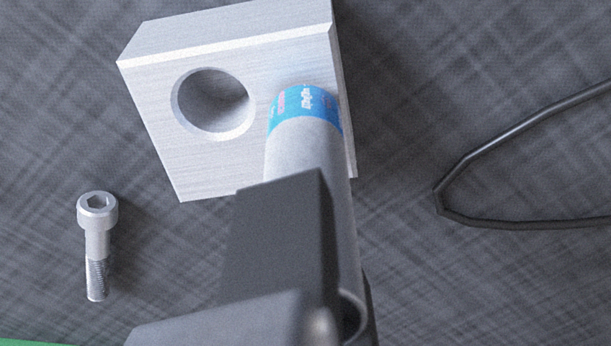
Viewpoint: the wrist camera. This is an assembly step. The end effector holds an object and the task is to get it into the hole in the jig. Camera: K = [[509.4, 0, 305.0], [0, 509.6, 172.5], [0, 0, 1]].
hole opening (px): x=213, y=105
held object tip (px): x=304, y=115
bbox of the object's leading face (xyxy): [268, 84, 340, 145]
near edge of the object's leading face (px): x=311, y=84
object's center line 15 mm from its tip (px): x=305, y=146
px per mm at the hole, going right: 3.5
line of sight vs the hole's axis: 32.2°
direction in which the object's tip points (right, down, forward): [-0.02, -0.63, 0.78]
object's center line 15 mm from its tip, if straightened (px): x=303, y=145
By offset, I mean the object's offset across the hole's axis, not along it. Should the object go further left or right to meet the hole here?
left
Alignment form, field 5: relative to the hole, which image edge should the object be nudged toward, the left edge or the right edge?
Left edge
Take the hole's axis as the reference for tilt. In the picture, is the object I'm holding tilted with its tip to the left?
Yes
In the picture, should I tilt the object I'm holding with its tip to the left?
No
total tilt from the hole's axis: 1.8°
